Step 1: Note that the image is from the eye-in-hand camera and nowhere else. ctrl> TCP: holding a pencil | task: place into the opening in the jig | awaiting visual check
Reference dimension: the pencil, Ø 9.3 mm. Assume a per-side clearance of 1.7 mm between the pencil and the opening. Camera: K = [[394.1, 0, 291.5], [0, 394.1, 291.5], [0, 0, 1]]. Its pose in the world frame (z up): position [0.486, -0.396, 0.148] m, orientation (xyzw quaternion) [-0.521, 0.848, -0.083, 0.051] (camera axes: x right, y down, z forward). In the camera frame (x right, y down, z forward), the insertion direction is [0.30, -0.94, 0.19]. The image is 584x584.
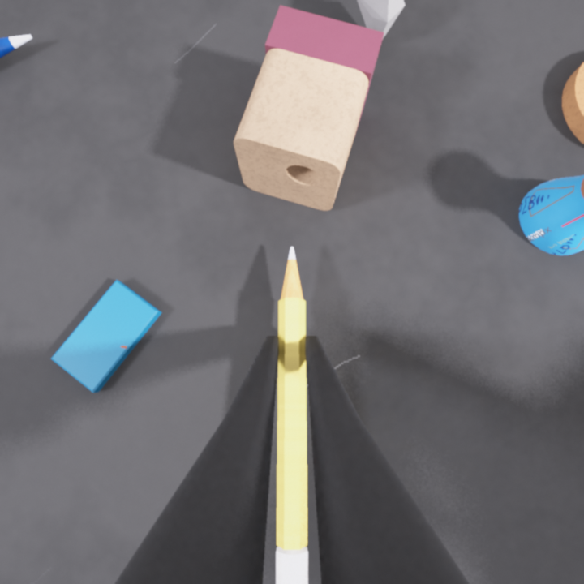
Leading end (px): [292, 247]
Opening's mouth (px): [303, 175]
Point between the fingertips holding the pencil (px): [292, 342]
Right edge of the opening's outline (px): [321, 181]
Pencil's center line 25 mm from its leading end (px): [292, 314]
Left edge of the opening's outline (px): [286, 169]
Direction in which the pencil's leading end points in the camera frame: [0.00, -0.96, 0.27]
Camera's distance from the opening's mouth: 14.0 cm
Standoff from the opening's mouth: 21 mm
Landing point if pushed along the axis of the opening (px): [309, 194]
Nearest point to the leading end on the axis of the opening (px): [284, 232]
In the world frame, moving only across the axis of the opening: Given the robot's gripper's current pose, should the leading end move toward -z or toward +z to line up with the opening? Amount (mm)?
13 mm +z
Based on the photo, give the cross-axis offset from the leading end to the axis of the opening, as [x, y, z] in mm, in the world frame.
[1.7, 1.8, 13.2]
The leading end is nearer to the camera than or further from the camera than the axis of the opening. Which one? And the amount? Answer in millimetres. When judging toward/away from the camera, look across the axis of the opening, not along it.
13 mm further
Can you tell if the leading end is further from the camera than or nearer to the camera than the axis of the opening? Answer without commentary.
Further
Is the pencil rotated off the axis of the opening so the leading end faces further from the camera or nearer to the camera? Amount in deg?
7° further
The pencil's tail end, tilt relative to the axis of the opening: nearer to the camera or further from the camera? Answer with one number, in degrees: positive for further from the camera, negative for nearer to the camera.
-7
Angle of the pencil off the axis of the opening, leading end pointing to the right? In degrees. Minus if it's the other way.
-17
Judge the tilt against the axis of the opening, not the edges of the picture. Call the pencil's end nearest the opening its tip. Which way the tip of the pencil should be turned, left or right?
It should be turned to the right.
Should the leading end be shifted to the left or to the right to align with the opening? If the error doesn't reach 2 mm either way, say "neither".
Left
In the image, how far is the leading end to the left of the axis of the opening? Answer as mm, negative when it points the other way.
-4
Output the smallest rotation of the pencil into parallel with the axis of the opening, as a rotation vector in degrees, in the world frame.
[-3, -3, -17]
